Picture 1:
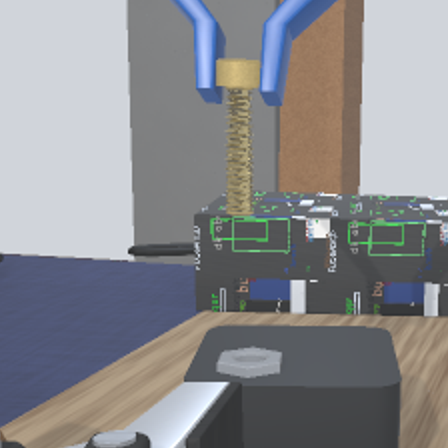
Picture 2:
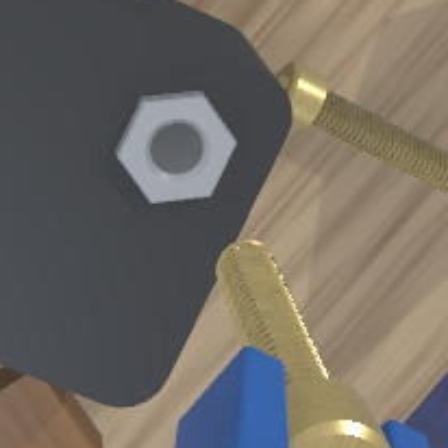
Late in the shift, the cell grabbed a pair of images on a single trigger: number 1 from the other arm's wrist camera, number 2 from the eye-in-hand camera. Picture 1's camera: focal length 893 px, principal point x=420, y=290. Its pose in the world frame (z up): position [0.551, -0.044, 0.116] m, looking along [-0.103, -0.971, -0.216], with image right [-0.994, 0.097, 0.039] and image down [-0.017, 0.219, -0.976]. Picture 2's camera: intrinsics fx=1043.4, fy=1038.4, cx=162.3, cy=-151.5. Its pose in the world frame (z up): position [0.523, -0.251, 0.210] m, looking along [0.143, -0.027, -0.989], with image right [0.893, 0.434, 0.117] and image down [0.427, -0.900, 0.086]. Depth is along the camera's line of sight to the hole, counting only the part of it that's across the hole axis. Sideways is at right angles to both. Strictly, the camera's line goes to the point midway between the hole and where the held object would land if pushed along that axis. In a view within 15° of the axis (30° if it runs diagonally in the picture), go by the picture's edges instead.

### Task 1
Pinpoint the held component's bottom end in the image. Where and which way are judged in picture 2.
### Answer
x=245, y=266
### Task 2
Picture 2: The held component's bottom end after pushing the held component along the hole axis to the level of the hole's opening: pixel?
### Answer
x=196, y=146
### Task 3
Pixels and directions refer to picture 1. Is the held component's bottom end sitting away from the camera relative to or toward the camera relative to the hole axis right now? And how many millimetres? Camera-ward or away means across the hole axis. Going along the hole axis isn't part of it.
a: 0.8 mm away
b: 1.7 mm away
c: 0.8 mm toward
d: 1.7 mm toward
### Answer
d
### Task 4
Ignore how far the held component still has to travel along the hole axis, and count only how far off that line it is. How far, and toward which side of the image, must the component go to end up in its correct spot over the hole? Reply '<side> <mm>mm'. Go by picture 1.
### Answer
right 2.9mm
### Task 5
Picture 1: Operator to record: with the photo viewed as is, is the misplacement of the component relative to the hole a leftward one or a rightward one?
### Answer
Leftward
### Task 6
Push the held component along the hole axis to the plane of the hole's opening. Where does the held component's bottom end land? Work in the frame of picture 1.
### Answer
x=240, y=358
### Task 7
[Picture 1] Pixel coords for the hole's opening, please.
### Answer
x=250, y=356
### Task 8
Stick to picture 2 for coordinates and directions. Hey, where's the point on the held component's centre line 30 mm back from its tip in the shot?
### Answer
x=302, y=406
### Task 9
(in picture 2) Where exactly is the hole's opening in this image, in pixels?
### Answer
x=177, y=150
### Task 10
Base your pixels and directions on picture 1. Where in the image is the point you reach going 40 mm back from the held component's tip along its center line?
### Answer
x=239, y=68
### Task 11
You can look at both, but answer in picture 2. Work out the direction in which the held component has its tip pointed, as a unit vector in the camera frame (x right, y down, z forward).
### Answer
[-0.12, -0.09, 0.99]
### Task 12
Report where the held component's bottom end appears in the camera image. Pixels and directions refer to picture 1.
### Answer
x=239, y=213
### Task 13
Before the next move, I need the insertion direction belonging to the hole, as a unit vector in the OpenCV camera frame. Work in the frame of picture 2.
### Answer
[-0.12, -0.09, 0.99]
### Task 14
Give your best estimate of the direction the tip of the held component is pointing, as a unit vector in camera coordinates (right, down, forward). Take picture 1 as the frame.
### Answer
[-0.04, 0.98, 0.22]
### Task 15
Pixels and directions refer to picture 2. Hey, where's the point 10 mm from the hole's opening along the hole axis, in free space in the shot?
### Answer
x=185, y=173
